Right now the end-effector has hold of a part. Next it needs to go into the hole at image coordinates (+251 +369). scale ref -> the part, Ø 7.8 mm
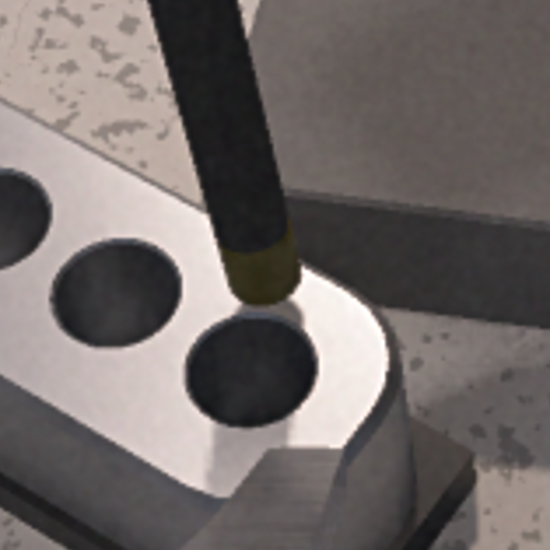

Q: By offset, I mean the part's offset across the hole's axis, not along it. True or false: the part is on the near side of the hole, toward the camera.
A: False

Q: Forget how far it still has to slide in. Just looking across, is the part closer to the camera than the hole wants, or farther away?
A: farther away

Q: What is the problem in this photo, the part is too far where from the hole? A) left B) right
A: B

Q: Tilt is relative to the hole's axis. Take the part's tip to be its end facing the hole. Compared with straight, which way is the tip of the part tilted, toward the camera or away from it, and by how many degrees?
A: Toward the camera, 8°
